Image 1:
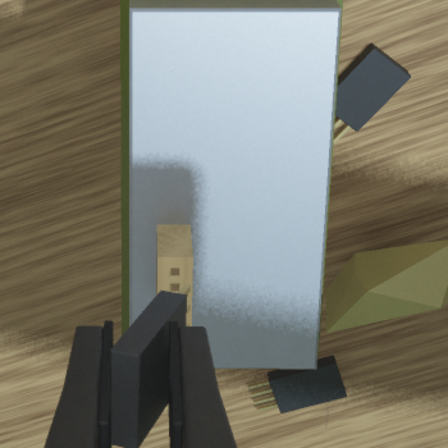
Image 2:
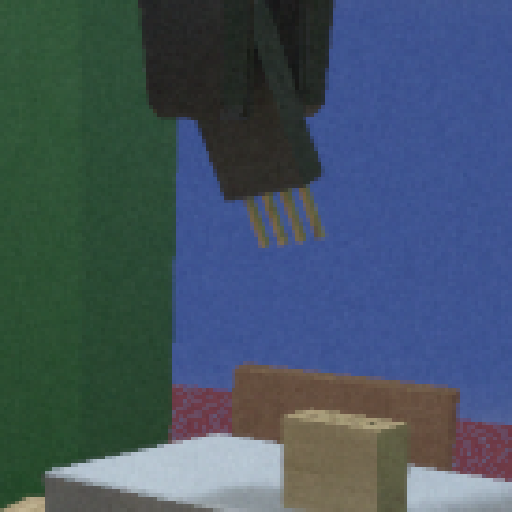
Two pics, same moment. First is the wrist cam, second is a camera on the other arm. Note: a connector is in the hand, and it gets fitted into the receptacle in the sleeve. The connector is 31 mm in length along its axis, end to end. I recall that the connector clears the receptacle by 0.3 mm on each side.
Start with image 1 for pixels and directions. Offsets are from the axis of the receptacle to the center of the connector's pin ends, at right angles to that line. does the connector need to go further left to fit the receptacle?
yes
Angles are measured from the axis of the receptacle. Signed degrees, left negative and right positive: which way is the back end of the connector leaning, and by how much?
-19°
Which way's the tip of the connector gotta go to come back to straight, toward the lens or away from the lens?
Toward
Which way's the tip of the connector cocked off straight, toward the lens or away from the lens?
Away
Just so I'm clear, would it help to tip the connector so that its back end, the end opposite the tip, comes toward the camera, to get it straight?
No
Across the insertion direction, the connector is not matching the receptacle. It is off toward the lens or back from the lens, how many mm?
Toward the lens, 10 mm.
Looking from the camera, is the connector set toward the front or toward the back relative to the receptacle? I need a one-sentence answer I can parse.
It is set toward the front.
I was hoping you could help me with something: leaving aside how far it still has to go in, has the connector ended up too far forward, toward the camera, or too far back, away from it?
forward
